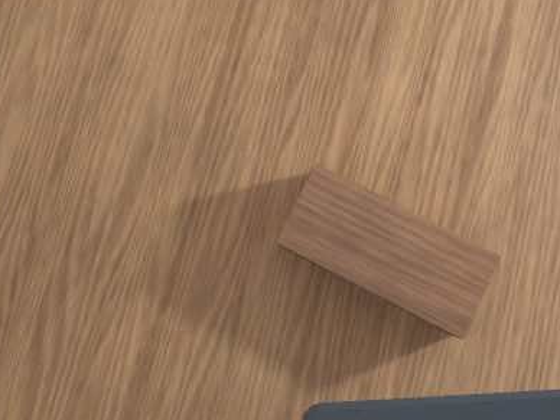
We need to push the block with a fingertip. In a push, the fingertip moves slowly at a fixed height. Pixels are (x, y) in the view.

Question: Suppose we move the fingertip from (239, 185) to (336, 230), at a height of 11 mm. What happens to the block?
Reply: It slides along with almost no turn.

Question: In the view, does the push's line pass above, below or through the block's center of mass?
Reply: Through it

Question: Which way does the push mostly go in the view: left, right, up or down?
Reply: right
